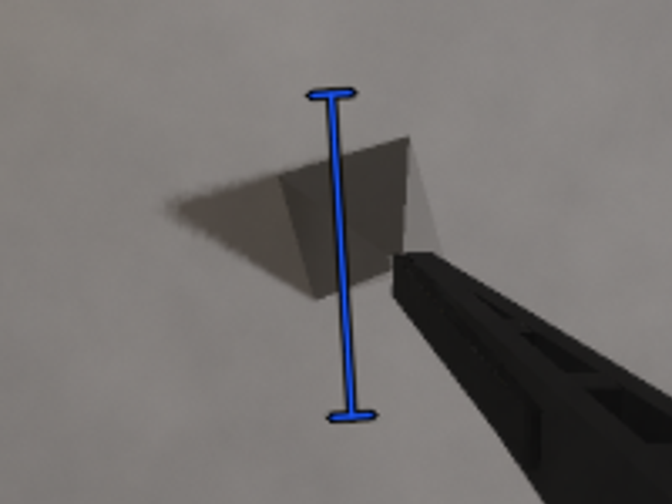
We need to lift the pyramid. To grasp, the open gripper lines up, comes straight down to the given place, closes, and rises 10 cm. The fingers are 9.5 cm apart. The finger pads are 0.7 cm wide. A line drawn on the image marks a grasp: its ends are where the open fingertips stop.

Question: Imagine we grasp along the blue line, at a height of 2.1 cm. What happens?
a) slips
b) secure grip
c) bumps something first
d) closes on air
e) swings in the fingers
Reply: a
